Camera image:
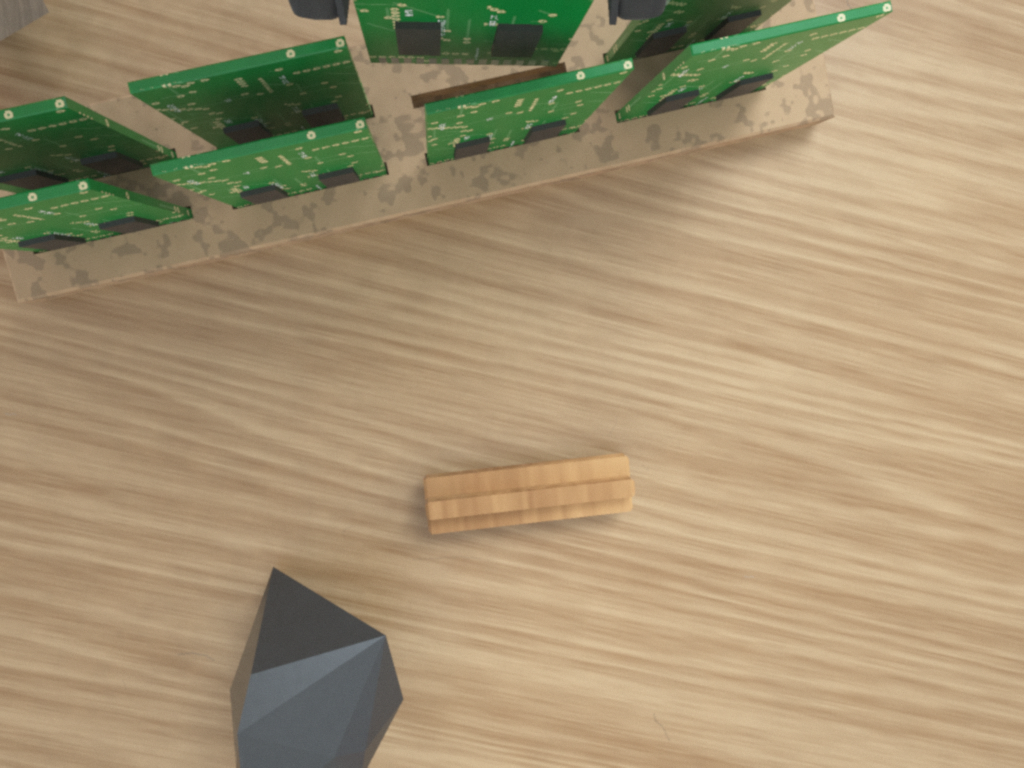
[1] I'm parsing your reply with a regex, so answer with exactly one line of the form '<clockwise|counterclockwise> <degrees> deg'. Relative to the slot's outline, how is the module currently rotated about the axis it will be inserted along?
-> clockwise 13 deg
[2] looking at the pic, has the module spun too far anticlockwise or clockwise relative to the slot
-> clockwise
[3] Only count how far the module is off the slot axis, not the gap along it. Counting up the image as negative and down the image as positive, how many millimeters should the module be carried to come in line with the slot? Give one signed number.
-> -2.5 mm
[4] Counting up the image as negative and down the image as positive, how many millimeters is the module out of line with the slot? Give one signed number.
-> +2.5 mm
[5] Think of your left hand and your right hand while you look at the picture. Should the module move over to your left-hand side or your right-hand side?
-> It should move over to the right-hand side.
